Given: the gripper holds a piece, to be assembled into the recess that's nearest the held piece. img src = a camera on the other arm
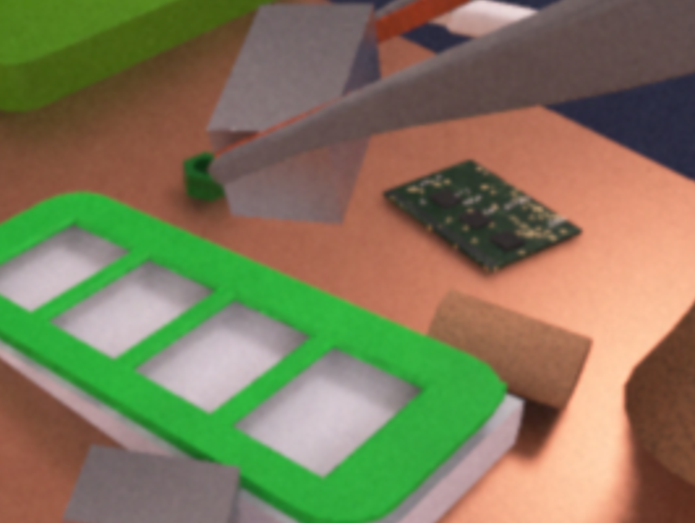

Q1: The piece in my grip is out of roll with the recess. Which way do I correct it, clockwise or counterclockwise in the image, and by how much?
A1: Clockwise, by 22°.
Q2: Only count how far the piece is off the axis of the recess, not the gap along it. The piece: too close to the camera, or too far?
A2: Too close
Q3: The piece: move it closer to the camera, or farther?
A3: Farther
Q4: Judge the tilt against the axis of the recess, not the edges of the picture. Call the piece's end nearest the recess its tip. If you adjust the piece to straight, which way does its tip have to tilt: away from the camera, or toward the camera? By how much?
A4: Toward the camera, 16 degrees
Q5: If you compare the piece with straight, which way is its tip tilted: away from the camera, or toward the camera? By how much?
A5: Away from the camera, 16 degrees
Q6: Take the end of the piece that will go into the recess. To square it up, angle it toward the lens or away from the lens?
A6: Toward the lens
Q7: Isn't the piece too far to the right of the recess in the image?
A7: No
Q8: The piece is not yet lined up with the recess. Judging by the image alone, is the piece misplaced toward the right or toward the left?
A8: Toward the left
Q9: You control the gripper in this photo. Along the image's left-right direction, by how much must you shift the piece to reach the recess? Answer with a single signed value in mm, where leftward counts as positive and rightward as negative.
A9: -5 mm
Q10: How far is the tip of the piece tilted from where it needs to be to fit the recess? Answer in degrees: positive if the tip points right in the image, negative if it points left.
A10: +8°
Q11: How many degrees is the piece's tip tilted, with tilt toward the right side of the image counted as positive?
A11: 8°
